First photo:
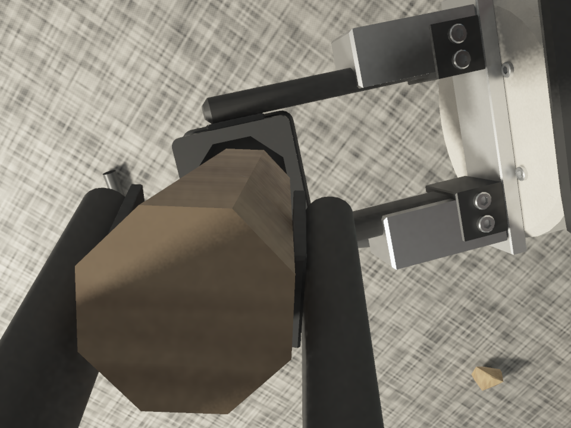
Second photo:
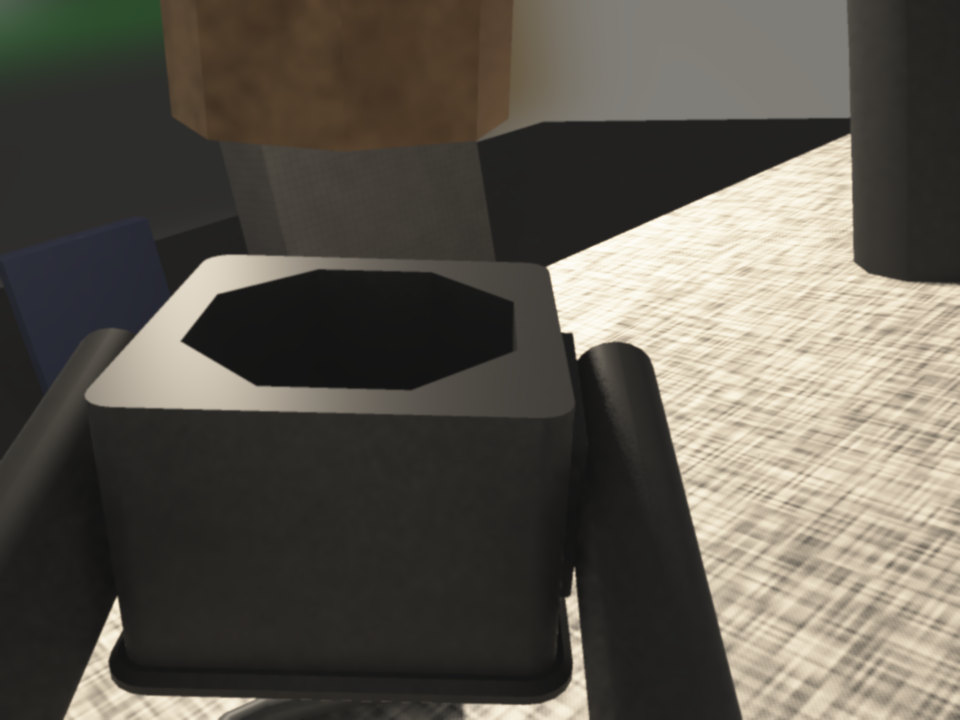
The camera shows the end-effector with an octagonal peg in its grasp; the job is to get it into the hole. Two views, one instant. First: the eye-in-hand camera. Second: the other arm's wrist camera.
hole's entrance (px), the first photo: (242, 185)
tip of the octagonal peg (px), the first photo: (244, 194)
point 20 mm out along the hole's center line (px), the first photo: (236, 195)
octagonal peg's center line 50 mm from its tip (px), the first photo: (224, 234)
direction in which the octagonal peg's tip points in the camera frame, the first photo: [0.00, -0.18, 0.98]
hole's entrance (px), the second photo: (357, 320)
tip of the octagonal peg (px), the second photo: (344, 117)
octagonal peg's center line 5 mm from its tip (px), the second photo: (342, 52)
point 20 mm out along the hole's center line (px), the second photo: (351, 90)
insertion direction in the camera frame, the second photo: [-0.03, 0.91, 0.40]
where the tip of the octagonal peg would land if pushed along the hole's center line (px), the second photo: (351, 328)
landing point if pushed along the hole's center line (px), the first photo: (248, 185)

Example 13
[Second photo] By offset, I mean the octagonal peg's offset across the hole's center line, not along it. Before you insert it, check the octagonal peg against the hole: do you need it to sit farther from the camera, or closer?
Farther

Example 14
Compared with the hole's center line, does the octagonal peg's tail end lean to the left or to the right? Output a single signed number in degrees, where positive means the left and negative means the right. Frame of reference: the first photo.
-0.1
